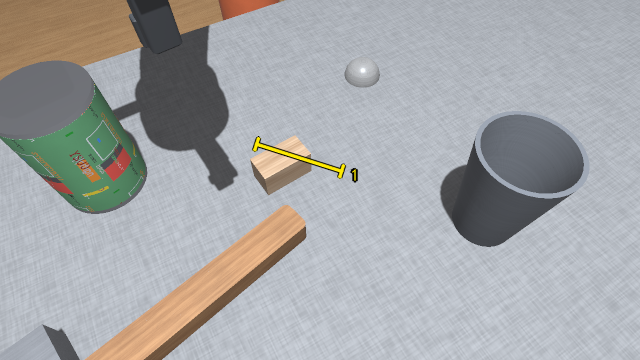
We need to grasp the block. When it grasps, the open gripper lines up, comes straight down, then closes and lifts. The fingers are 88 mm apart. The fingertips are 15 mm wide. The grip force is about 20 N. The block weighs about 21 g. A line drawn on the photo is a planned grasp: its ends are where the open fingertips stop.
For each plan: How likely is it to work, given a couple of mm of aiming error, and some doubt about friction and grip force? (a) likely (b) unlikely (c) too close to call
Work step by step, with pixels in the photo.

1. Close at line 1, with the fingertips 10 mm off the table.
Open fingertips: [256, 144] and [341, 171]
Way in: clear.
The fingers overlap it by 18 mm from their tips.
Width at the pads: 34 mm
Once gripped, the pads press on it about 10° from head-on.
Weight: about 21 g
Center of mass: [281, 165], 18 mm horizontally from the middle of where it's gripped
The pads can hold that.
Answer: a
